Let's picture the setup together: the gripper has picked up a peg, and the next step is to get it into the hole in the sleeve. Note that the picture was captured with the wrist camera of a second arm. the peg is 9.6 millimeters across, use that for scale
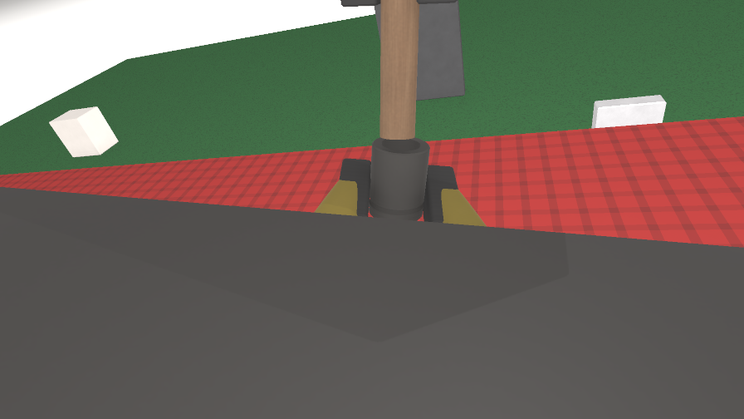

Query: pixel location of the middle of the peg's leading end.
(397, 136)

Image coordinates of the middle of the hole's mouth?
(400, 144)

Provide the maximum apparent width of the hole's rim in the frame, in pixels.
39 px

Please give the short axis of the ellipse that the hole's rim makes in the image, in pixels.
13 px

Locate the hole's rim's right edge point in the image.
(420, 145)

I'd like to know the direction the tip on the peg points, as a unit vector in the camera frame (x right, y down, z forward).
[0.01, 0.94, 0.34]

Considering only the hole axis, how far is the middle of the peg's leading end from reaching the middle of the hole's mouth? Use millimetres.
4.3 mm

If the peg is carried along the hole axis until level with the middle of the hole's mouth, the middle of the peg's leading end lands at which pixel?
(396, 151)

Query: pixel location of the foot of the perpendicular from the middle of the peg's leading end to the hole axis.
(402, 129)

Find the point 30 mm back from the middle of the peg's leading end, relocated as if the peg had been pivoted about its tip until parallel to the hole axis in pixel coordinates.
(406, 17)

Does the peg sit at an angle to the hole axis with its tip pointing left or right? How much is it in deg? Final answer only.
right, 3°

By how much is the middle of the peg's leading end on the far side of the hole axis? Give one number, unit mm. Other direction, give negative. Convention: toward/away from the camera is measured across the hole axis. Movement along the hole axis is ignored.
-6.7

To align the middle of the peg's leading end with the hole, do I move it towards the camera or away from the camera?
away

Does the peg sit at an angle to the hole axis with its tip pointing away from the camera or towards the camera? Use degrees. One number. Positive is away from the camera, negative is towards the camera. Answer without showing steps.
-8

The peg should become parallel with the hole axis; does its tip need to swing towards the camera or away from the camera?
away
